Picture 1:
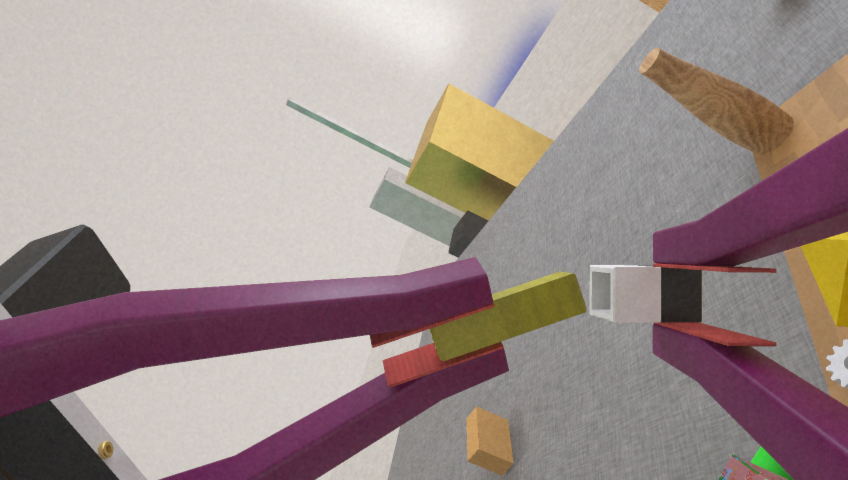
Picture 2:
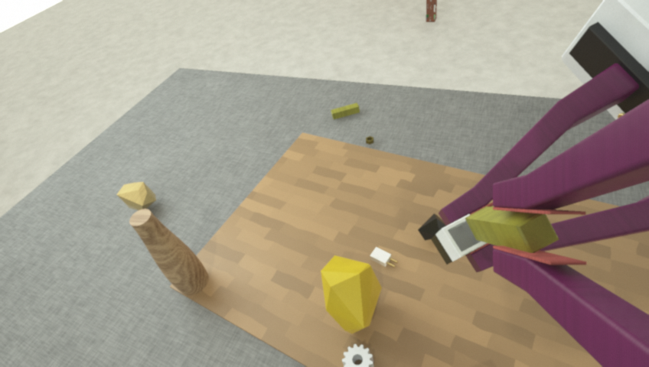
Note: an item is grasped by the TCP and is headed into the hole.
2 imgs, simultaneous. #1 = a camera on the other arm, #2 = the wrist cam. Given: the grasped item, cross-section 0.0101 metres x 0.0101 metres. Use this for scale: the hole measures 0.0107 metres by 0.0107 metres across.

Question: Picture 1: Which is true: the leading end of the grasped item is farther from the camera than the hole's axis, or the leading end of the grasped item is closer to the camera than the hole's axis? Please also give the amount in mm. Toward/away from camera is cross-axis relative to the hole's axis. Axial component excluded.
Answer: closer, 4.9 mm
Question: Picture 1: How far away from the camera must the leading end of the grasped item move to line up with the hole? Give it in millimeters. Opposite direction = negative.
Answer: 4.9
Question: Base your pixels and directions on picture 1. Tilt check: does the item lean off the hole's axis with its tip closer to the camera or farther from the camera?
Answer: closer
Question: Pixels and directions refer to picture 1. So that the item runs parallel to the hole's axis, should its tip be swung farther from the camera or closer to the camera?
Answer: farther
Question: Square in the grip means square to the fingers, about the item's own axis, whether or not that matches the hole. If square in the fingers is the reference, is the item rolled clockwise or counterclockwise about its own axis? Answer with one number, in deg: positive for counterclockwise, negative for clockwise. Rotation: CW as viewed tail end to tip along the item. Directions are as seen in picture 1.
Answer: 28
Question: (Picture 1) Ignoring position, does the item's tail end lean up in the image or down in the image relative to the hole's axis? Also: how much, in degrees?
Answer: down, 19 deg
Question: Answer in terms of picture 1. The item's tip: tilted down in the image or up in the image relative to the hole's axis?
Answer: up
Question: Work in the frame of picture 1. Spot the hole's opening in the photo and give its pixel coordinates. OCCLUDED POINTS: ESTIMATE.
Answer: (600, 292)
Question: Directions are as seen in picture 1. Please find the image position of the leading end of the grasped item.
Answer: (574, 290)
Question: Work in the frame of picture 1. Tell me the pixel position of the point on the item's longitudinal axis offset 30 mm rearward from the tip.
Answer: (464, 327)
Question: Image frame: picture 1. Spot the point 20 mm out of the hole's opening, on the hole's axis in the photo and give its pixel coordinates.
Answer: (528, 292)
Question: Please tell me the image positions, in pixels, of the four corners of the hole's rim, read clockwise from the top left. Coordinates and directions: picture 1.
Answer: (591, 271), (610, 273), (610, 314), (591, 309)
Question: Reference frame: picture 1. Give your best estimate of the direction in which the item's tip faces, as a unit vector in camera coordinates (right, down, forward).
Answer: [0.95, -0.31, 0.05]
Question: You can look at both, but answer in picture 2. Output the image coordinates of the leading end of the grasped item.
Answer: (480, 223)
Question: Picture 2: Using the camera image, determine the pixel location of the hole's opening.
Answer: (465, 235)
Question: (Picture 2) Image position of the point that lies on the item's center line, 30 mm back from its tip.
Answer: (522, 230)
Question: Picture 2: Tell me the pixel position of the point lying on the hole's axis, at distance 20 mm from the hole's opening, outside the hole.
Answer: (480, 224)
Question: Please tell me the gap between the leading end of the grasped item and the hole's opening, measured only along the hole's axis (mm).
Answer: 9.4 mm
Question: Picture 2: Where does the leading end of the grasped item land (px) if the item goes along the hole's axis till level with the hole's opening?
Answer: (473, 228)
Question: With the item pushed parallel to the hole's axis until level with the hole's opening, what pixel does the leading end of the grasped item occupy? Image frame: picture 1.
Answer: (609, 290)
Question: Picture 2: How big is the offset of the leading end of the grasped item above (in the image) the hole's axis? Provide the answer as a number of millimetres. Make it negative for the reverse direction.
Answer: 3.0
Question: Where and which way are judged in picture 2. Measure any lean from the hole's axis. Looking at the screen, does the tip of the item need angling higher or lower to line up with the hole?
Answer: Lower
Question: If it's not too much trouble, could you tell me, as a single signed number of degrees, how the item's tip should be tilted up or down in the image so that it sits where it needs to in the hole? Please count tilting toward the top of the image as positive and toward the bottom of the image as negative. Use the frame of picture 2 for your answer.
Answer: -18°
